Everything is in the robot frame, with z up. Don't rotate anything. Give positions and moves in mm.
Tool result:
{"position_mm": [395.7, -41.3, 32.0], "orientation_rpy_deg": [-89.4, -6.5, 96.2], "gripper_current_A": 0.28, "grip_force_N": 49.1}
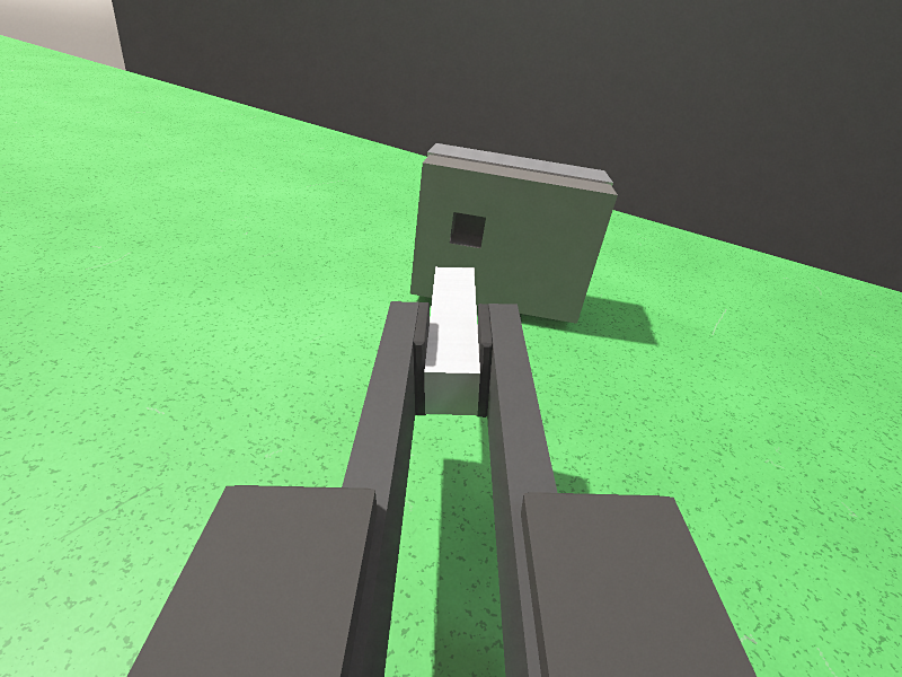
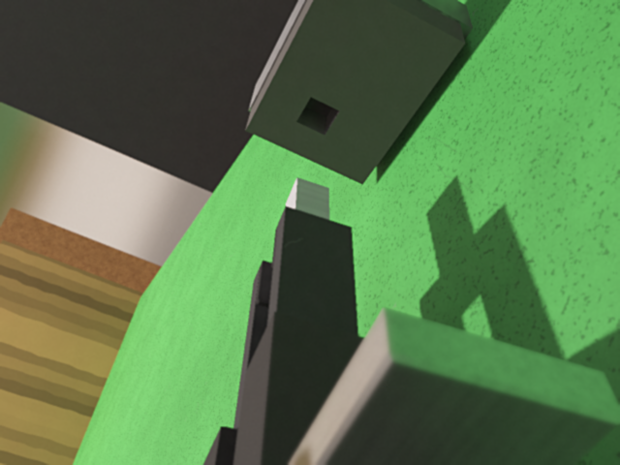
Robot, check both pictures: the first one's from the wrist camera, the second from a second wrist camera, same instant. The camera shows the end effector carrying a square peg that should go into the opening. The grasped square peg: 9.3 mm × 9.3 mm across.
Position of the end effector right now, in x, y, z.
[395.7, -41.3, 32.0]
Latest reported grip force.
49.1 N
